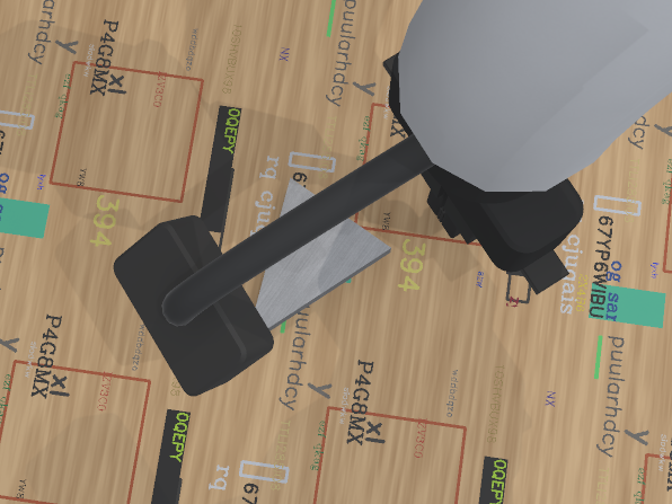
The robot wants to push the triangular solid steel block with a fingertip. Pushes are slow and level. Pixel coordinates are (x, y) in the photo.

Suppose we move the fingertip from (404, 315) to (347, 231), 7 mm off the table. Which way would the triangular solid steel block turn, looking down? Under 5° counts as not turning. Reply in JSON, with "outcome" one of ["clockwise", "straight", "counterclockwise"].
{"outcome": "counterclockwise"}
